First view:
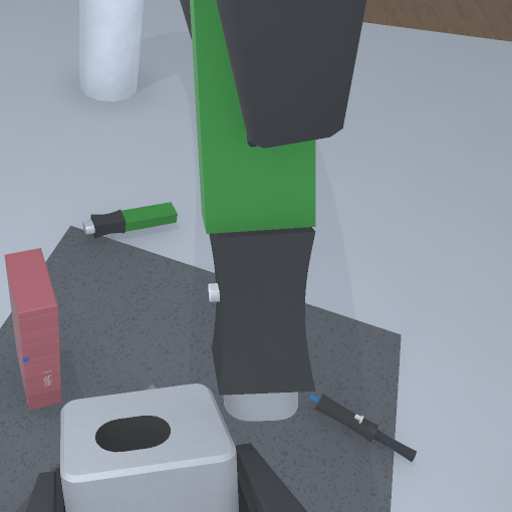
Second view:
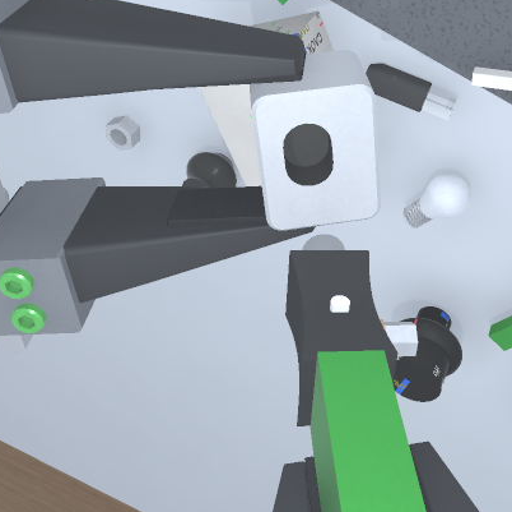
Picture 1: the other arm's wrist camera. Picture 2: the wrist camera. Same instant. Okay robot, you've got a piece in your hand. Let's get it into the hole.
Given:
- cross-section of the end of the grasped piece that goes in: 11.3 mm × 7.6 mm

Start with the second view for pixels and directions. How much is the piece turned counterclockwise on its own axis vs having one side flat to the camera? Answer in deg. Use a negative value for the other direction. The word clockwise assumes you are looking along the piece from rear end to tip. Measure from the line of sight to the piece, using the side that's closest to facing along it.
-13

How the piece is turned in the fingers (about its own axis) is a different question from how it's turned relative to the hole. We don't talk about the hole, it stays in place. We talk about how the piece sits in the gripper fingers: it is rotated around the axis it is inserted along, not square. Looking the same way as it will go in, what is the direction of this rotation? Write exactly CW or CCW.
CW

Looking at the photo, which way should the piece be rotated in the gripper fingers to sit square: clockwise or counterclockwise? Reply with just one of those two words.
counterclockwise

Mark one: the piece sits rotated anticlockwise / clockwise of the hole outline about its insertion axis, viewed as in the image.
clockwise

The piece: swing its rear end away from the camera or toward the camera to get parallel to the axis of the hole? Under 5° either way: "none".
none

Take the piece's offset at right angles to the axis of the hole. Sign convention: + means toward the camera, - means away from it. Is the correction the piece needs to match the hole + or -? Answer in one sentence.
The correction is +.

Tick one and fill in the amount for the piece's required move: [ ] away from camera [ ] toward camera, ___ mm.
Toward camera, 20.2 mm
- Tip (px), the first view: (260, 406)
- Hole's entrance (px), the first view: (132, 432)
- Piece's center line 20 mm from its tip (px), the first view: (257, 287)
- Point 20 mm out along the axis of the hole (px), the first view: (120, 313)
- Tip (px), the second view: (322, 259)
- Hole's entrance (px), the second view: (308, 155)
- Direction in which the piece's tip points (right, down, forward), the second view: [-0.12, -0.47, 0.87]
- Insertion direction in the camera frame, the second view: [-0.12, -0.47, 0.87]
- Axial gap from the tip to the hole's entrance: 0.0013 m
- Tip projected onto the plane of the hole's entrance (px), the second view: (321, 255)
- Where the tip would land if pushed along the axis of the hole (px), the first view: (260, 413)
